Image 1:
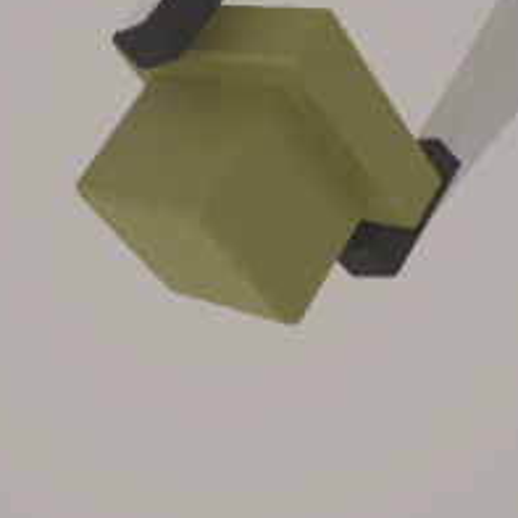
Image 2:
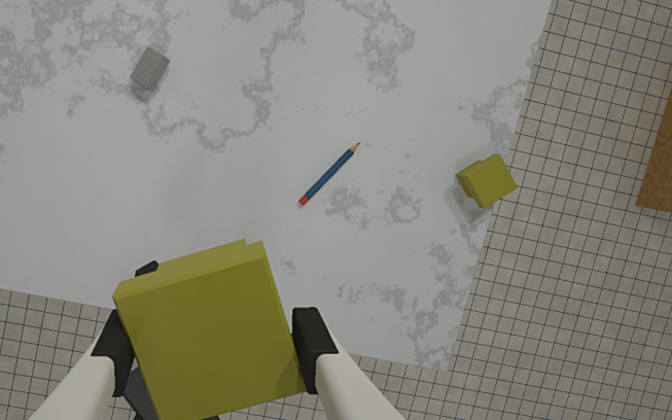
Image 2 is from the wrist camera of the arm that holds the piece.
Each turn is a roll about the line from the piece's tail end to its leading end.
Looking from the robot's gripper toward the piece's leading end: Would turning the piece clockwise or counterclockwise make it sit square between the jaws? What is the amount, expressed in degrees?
Clockwise, 17 degrees
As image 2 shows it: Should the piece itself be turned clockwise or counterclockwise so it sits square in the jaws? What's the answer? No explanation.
Clockwise
